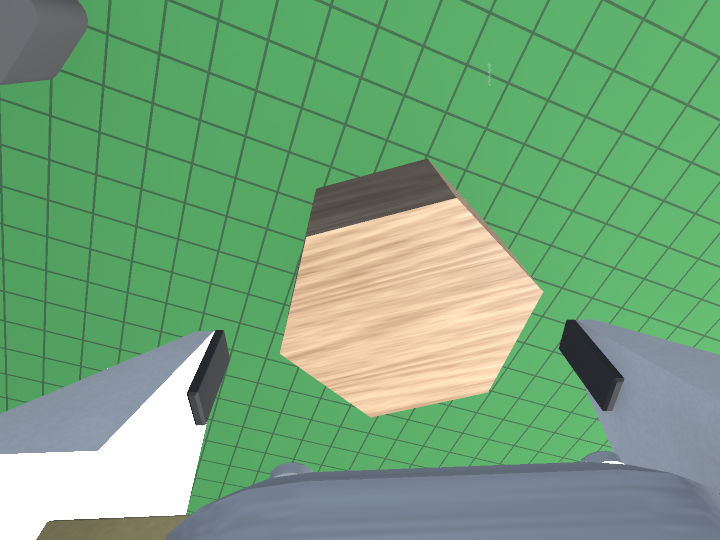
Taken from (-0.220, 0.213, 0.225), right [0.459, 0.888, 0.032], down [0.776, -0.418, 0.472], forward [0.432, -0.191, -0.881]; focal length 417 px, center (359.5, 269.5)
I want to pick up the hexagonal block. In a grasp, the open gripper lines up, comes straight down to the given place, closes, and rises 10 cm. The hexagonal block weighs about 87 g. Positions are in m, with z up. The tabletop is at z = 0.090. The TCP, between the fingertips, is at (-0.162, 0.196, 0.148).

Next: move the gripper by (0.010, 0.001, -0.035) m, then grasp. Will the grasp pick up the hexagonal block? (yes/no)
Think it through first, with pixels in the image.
Open fingertips: (276, 295) and (520, 288)
Their height above the table: 0.023 m
Way in: clear.
The fingers overlap it by 0.017 m from their tips.
Width at the pads: 0.069 m
Once gripped, the pads press on it about 15° from head-on.
Weight: about 87 g
Center of mass: (399, 287), 0.001 m horizontally from the middle of where it's gripped
The pads can hold that.
Answer: yes
